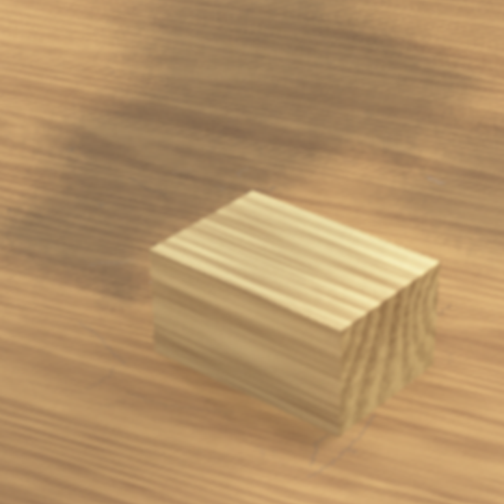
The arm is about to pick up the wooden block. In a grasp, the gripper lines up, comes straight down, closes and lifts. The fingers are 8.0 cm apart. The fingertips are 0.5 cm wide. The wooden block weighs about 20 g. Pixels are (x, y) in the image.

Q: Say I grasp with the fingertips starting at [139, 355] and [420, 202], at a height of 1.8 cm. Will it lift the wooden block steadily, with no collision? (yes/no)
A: yes
